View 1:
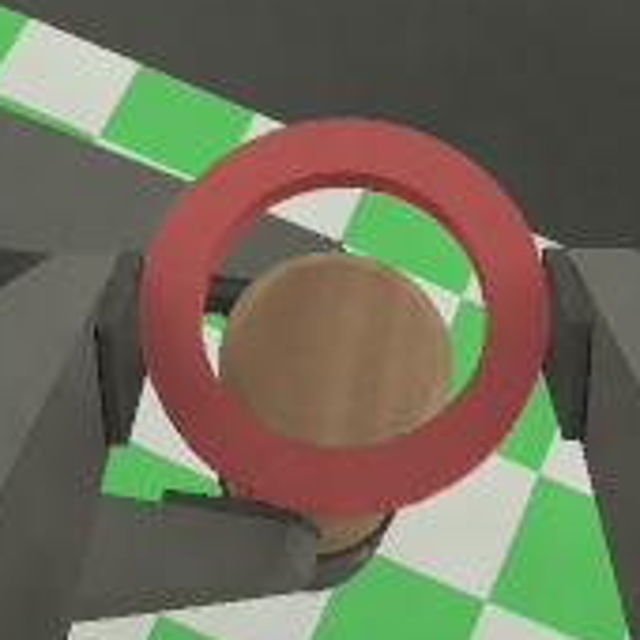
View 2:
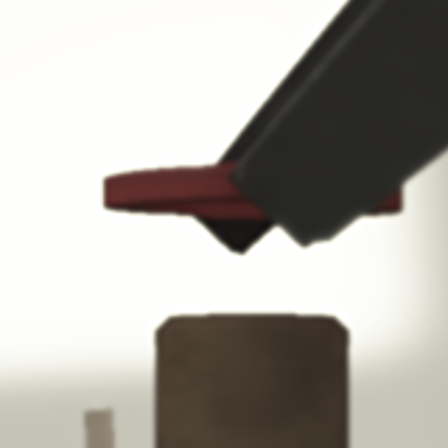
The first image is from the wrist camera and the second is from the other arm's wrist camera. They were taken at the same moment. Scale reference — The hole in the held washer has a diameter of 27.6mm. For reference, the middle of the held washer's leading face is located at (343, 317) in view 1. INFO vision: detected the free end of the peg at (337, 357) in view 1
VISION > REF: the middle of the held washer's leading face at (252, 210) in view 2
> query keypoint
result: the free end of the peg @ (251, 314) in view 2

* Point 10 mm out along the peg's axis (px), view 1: (343, 329)
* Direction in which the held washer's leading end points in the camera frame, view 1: [-0.02, 0.32, 0.95]
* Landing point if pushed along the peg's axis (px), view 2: (252, 314)
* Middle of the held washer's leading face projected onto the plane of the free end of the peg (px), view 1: (335, 357)
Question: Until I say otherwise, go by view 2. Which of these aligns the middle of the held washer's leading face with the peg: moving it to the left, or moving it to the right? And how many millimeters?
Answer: 0.0 mm
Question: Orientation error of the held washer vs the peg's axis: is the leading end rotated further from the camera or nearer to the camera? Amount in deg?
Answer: 4° further
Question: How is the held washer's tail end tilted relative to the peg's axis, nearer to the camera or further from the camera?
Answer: Nearer
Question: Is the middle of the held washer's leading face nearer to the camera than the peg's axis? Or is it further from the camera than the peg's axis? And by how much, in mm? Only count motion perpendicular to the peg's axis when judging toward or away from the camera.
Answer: 0.2 mm nearer
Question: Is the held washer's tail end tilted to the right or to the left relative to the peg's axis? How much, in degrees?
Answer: 1° right
